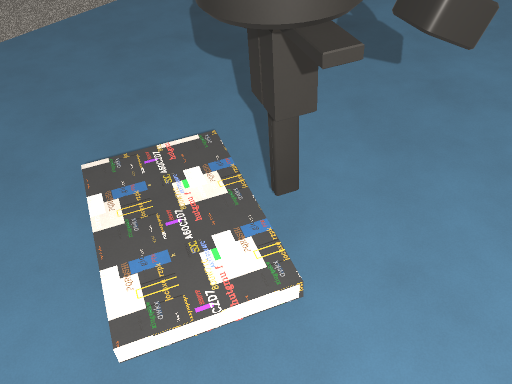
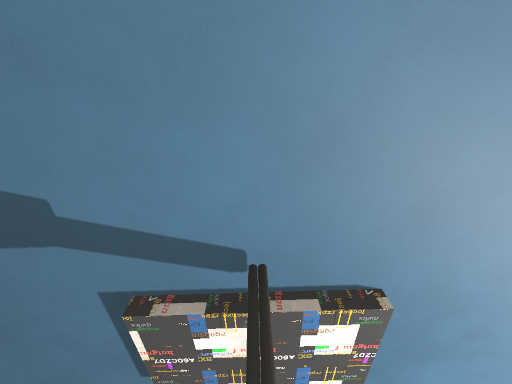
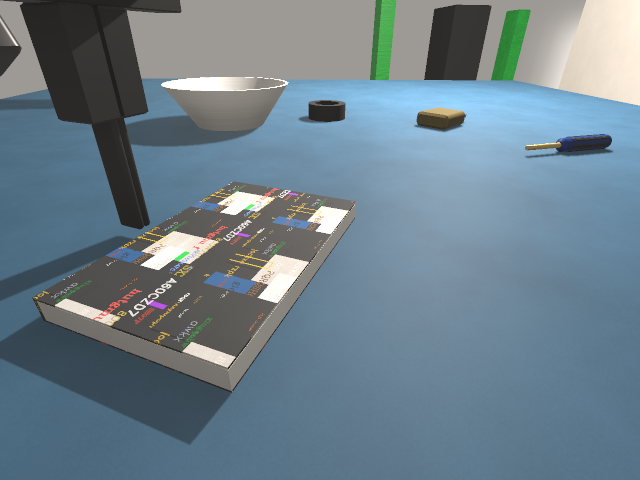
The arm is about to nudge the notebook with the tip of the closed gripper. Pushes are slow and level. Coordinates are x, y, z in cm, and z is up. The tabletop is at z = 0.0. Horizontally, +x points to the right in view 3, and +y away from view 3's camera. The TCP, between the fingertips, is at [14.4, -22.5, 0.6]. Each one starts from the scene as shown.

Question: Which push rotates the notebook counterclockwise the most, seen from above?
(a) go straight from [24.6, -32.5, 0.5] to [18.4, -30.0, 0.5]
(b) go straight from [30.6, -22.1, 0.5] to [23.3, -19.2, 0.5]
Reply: (b)

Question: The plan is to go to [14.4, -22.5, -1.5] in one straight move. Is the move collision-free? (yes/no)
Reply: no

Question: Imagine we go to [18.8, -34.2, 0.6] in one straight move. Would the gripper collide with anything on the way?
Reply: Yes

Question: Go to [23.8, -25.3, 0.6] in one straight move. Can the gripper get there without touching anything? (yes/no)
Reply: no

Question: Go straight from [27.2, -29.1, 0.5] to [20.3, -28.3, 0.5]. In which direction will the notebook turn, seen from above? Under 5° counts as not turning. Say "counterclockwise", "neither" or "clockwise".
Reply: clockwise

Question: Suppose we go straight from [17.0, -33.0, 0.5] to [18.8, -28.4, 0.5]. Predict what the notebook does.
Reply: It slides along with almost no turn.

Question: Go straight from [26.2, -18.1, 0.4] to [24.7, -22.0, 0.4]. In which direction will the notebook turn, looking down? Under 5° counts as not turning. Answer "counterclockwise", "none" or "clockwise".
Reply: clockwise

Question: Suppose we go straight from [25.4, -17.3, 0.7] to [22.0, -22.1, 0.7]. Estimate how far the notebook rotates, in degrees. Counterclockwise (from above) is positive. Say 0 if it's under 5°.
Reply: 0

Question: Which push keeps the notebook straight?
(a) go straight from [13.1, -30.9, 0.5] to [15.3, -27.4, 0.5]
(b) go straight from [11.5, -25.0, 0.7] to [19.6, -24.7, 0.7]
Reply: (b)

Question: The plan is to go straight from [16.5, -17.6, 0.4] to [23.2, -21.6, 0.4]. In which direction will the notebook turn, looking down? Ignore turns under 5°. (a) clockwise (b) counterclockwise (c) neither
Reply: a

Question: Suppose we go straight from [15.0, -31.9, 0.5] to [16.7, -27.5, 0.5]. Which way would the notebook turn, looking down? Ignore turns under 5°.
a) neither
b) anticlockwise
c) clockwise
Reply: c
